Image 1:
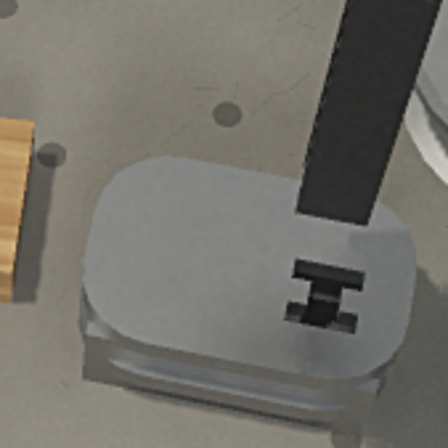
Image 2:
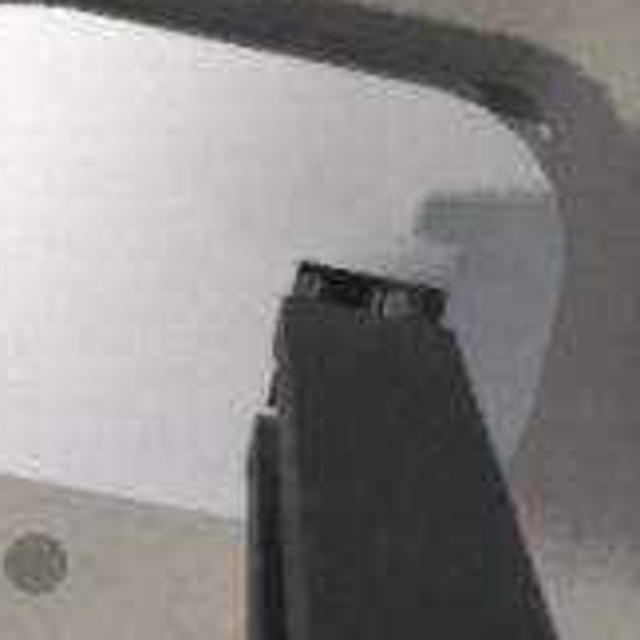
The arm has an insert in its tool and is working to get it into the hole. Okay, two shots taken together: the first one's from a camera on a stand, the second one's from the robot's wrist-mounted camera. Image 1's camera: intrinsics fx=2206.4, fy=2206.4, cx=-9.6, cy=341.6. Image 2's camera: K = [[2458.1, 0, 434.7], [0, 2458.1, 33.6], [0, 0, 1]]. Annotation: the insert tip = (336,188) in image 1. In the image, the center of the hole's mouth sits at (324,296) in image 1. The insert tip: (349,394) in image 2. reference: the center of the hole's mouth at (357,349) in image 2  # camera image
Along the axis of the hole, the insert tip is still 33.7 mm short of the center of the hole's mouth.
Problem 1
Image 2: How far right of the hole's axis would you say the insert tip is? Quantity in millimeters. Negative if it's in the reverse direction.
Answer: -2.2
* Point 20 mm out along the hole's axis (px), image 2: (369,411)
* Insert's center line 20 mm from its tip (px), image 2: (362,474)

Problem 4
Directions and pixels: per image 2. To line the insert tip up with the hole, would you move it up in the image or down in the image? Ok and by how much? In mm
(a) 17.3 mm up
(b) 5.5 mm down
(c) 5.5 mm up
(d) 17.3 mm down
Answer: b

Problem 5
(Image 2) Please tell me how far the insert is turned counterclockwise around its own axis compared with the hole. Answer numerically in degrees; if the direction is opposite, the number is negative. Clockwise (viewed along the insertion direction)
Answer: 0
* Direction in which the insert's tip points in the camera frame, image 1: [0.00, 0.43, 0.90]
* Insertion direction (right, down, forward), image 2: [-0.08, -0.14, 0.99]
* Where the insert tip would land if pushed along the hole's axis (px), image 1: (311,271)

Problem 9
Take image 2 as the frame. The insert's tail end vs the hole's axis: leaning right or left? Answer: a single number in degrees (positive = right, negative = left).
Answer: 0

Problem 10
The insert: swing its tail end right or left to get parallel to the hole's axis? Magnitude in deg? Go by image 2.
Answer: 0 deg
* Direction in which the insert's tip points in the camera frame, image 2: [-0.08, -0.14, 0.99]
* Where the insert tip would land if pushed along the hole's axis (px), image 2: (333,291)
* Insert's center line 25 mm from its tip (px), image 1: (357,118)
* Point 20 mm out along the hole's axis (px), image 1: (339,249)

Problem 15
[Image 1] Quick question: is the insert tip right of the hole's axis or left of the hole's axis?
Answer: Left

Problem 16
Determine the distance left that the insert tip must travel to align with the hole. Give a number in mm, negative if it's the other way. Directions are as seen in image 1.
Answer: -3.9

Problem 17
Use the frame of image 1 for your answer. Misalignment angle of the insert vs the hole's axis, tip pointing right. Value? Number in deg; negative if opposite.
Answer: 0
